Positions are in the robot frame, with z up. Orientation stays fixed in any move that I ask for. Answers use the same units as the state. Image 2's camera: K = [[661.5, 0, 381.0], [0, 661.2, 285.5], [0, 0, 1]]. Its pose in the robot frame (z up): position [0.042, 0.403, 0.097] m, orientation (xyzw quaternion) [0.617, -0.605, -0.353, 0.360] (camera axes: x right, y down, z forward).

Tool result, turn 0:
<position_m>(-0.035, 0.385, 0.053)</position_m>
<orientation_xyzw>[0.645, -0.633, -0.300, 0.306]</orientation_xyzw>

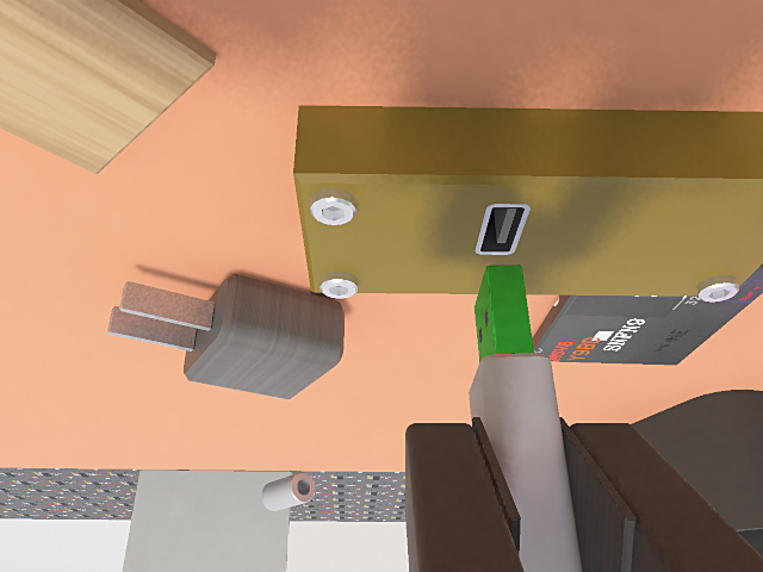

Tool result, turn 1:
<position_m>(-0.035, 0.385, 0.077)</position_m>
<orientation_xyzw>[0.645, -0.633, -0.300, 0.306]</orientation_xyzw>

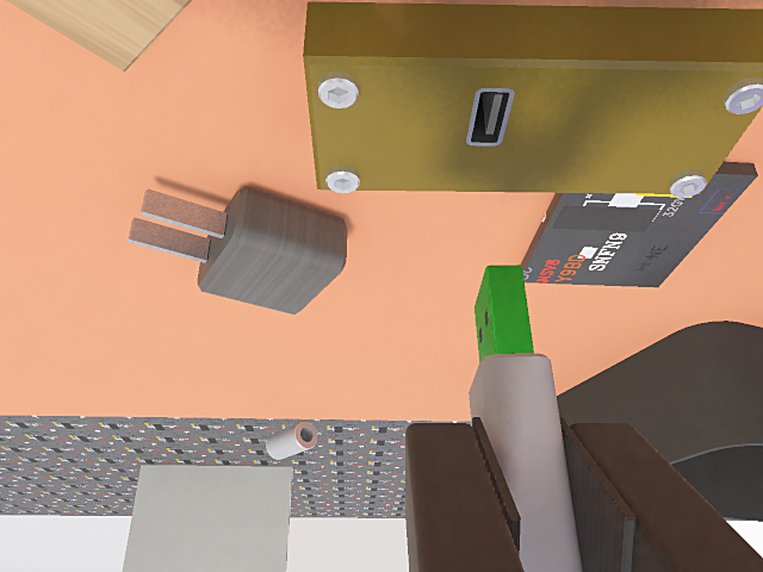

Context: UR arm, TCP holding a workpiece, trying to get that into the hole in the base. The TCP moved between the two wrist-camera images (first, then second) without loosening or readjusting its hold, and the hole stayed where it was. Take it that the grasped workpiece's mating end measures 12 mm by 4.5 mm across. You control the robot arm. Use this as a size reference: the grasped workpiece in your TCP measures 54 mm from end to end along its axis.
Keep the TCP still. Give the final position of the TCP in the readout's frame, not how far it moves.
(-0.035, 0.385, 0.077)

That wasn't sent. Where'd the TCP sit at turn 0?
(-0.035, 0.385, 0.053)

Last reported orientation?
[0.645, -0.633, -0.300, 0.306]
